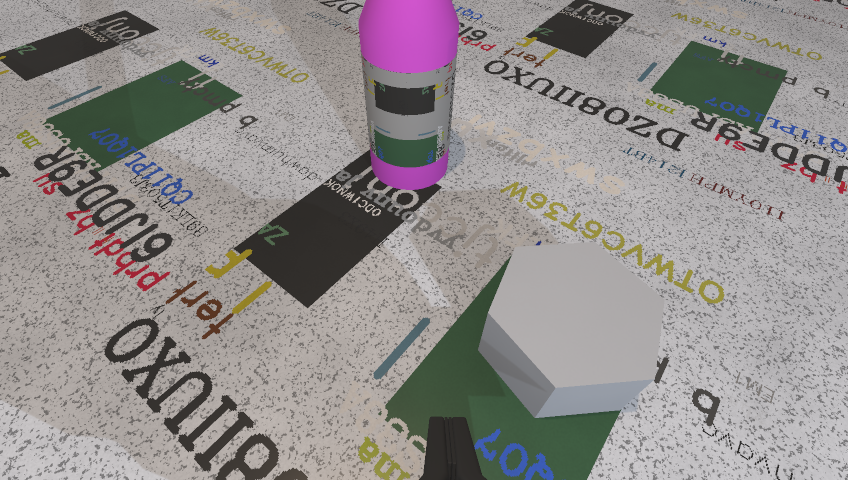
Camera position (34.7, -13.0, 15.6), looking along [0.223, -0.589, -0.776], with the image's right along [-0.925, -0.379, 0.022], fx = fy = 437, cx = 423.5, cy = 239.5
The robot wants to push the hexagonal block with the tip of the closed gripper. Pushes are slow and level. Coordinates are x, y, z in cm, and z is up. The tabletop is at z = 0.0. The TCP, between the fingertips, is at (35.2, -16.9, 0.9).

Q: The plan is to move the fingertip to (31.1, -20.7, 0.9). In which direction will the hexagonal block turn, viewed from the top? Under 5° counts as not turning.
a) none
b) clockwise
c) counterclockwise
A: c

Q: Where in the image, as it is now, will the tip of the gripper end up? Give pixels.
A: (595, 380)

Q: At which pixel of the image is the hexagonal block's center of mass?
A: (566, 326)
